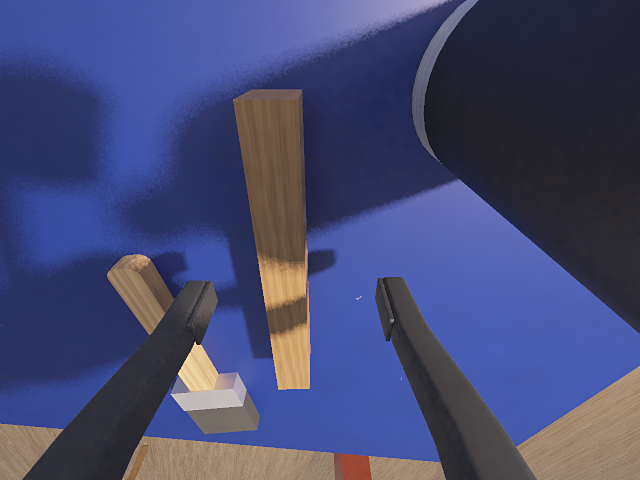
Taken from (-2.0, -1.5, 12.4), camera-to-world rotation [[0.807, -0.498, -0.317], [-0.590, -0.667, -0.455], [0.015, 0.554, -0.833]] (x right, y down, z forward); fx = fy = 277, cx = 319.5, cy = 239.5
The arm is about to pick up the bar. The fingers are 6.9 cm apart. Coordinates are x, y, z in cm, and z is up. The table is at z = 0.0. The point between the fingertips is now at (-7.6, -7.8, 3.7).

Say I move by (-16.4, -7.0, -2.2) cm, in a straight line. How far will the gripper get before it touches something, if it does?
About 6.0 cm

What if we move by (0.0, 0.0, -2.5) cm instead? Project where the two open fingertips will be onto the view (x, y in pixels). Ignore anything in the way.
(230, 256) and (367, 253)

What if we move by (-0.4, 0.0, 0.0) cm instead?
(208, 295) and (367, 292)

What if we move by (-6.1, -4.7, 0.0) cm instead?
(204, 384) and (324, 382)

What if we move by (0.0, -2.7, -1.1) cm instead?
(262, 306) and (398, 303)
